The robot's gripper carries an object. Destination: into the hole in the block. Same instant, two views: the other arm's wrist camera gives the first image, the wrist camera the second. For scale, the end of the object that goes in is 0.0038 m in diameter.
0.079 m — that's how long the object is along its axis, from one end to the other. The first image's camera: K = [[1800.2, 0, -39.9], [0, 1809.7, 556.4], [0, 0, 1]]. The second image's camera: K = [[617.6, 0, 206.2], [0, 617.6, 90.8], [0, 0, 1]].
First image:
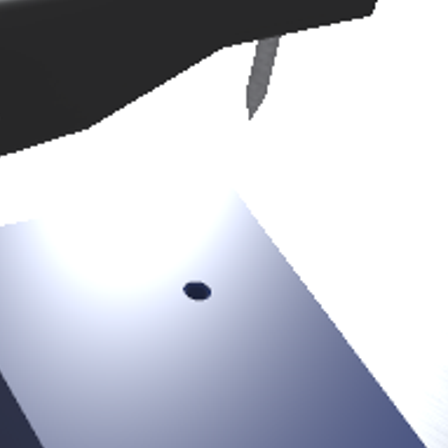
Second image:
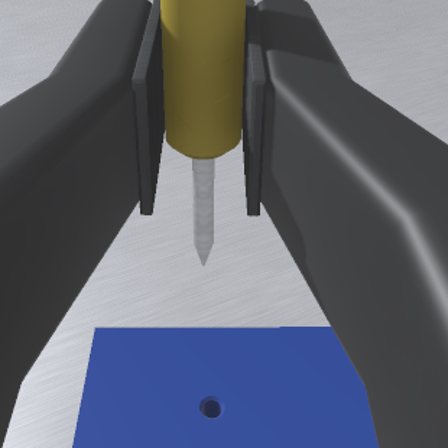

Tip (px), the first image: [249, 120]
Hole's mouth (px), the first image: [197, 290]
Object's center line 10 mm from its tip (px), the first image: [261, 71]
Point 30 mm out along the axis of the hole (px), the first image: [227, 162]
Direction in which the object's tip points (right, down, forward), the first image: [-0.08, 0.64, 0.77]
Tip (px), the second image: [203, 264]
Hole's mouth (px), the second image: [212, 407]
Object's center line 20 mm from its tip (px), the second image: [203, 178]
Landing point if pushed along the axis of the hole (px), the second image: [203, 391]
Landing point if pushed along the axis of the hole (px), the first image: [210, 280]
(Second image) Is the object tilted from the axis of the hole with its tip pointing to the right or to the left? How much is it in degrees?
0 deg
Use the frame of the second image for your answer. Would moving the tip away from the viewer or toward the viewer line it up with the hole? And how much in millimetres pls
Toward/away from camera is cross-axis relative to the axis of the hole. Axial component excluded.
3.7 mm toward
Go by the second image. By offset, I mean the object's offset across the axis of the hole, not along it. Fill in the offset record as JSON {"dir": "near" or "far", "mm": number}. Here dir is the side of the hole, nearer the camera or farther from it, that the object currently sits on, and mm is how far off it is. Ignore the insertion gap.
{"dir": "far", "mm": 3.7}
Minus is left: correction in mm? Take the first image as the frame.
-2.0 mm
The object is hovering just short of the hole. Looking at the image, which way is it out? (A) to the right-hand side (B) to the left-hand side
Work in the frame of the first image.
A
